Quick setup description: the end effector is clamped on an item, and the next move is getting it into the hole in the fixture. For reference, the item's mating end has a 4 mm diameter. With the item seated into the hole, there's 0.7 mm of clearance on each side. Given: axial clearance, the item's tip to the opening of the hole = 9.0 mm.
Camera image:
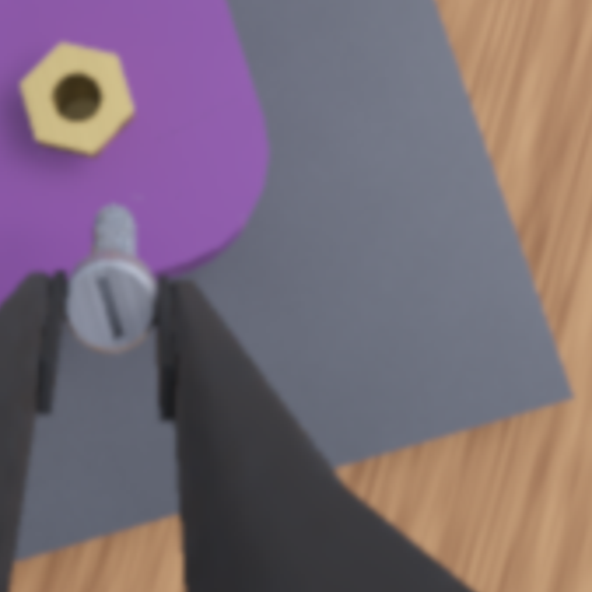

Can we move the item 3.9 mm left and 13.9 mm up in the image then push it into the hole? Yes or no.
No. Swing the item's upper end 18 deg up in the image, pivoting on its lower end. Then make that move, and guide it straight in.
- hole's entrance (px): [77, 97]
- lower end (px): [114, 224]
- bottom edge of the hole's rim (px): [77, 122]
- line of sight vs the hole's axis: 10 deg
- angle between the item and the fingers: 0 deg
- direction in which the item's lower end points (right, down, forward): [0.06, -0.11, 0.99]
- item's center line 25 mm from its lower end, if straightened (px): [105, 197]
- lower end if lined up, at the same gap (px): [72, 82]
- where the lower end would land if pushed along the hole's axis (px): [116, 232]
